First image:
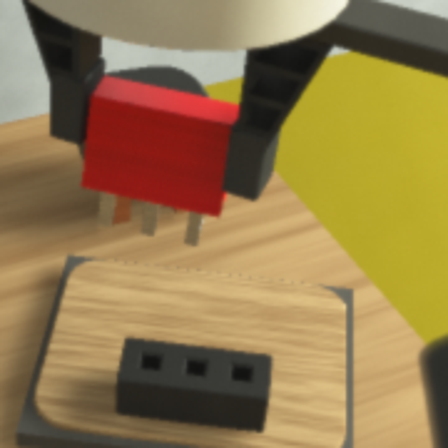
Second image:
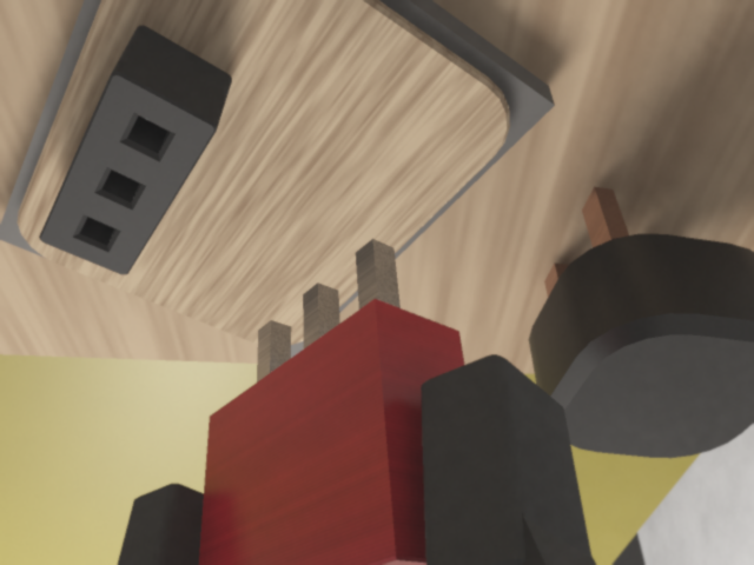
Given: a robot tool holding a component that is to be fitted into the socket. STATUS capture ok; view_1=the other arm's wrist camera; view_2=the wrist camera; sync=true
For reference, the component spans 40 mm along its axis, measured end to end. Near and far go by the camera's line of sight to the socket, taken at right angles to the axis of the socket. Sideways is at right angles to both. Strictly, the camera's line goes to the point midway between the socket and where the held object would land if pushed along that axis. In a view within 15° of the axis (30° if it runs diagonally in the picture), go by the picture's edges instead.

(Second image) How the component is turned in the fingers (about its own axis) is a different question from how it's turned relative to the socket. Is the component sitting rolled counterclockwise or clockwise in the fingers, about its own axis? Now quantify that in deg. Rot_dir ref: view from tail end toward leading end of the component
counterclockwise, 11°
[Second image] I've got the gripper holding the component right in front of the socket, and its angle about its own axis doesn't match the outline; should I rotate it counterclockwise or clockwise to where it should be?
Rotate it 4° counterclockwise.
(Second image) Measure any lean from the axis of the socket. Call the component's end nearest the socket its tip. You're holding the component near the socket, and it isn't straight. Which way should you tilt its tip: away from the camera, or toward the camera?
away
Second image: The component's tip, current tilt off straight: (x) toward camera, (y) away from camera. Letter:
x
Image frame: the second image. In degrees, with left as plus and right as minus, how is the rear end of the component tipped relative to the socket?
-8°
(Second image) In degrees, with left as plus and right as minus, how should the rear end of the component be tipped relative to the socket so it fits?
+8°
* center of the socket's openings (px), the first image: (195, 366)
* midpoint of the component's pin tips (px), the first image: (148, 232)
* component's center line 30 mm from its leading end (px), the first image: (163, 134)
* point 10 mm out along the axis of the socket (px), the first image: (198, 340)
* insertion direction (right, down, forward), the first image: [-0.05, 0.74, 0.67]
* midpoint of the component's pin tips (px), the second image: (320, 292)
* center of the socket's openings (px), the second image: (120, 189)
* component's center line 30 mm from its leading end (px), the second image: (326, 509)
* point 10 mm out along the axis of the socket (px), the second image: (101, 232)
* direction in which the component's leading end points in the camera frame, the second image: [-0.07, -0.83, 0.55]
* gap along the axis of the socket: 1.95 cm
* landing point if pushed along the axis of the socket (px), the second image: (329, 202)
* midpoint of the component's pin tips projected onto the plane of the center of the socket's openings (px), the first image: (145, 284)
